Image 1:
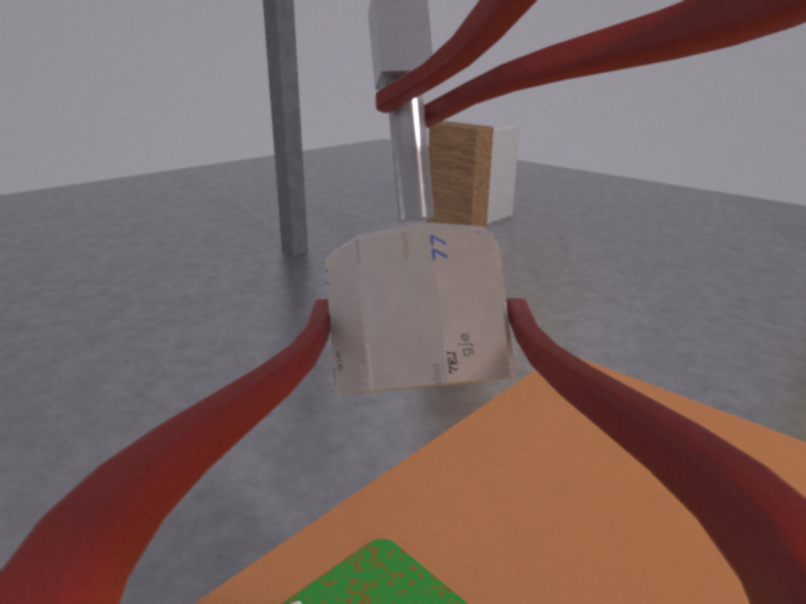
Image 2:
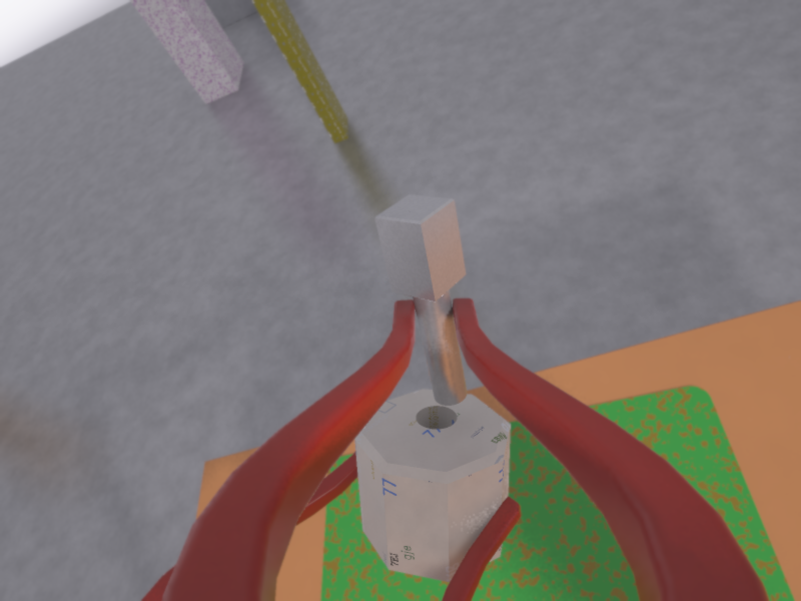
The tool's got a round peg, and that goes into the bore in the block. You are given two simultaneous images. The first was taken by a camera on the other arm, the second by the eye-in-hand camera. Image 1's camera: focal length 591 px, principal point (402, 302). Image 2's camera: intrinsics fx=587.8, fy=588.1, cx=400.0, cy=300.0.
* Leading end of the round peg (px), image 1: (416, 219)
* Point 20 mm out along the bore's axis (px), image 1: (397, 178)
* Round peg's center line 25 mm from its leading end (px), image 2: (436, 321)
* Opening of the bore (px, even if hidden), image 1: (404, 250)
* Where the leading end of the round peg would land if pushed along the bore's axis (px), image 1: (419, 250)
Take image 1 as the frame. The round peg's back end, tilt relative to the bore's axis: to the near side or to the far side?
Near side
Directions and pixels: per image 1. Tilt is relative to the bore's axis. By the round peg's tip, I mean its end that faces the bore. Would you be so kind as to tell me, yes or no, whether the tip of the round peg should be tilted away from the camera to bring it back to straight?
No
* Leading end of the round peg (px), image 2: (450, 394)
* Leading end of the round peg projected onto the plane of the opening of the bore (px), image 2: (450, 420)
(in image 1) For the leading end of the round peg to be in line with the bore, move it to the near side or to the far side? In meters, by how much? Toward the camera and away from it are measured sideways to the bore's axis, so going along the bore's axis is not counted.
0.002 m to the near side
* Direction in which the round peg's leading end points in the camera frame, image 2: [0.19, 0.84, 0.50]
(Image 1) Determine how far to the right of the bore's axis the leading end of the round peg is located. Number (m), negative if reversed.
0.004
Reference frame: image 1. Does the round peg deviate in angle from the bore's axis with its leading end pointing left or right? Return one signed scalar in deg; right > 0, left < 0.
0
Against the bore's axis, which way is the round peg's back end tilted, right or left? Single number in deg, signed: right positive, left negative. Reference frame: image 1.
0
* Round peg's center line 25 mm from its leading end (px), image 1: (407, 124)
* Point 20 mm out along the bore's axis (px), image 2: (435, 356)
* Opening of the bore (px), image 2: (436, 417)
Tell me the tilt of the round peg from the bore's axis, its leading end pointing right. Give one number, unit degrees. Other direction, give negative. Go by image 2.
8
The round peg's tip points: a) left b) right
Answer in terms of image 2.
b
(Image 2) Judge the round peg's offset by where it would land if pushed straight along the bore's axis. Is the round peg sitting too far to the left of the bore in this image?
No
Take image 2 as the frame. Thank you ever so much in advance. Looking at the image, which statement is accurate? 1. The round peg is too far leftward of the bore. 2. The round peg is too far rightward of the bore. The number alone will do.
2
